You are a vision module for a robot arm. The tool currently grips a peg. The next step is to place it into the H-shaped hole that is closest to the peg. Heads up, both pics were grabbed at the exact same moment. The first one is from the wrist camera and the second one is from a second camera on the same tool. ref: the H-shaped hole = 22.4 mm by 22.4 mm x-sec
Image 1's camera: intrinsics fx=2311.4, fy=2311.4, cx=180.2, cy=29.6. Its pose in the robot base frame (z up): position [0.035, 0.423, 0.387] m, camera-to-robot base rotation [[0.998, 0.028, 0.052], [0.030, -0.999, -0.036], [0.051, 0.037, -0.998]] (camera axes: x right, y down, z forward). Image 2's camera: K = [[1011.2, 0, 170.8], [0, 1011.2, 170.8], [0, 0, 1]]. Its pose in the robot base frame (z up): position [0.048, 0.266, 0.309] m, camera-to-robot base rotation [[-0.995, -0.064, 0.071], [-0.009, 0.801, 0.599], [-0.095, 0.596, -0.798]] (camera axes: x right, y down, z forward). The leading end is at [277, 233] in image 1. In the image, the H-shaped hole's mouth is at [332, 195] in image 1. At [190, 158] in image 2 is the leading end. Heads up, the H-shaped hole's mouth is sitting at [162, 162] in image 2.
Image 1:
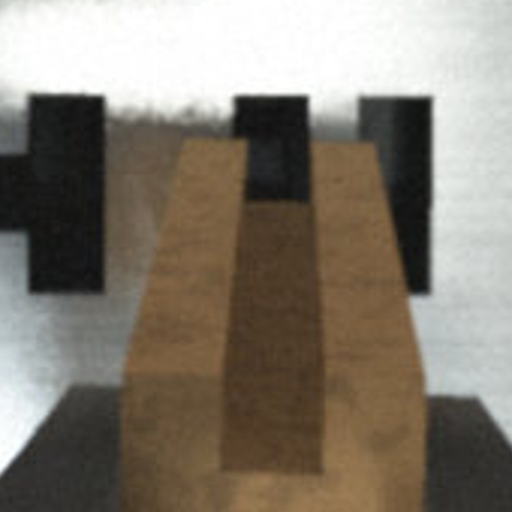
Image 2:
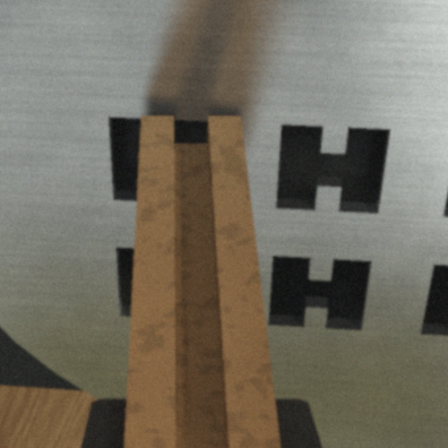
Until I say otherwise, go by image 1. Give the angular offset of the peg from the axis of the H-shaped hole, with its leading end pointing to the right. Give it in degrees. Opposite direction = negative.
+6

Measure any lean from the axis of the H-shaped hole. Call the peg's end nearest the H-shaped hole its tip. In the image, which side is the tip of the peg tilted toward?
Right

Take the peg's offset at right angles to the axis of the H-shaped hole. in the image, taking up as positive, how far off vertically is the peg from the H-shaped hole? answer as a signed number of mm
-3.8 mm

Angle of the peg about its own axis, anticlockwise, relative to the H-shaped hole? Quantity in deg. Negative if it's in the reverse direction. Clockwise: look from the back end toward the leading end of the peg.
0

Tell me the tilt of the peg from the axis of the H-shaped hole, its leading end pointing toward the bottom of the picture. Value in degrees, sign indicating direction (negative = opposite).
-5

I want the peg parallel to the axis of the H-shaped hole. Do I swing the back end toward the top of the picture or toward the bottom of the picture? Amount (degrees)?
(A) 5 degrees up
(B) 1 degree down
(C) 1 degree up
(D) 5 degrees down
A

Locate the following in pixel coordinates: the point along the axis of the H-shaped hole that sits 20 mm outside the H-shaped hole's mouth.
[355, 216]

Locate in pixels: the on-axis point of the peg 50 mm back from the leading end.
[274, 349]

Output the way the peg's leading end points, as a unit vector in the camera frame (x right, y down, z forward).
[0.05, -0.12, 0.99]

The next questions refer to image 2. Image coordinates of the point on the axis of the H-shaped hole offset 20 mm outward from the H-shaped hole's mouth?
[151, 220]

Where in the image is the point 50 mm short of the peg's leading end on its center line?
[195, 312]

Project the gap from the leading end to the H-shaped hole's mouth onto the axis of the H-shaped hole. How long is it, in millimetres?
3.3 mm

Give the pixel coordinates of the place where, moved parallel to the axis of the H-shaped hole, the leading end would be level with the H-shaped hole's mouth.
[191, 149]

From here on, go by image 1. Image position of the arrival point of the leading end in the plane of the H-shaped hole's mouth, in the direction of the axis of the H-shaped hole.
[274, 229]
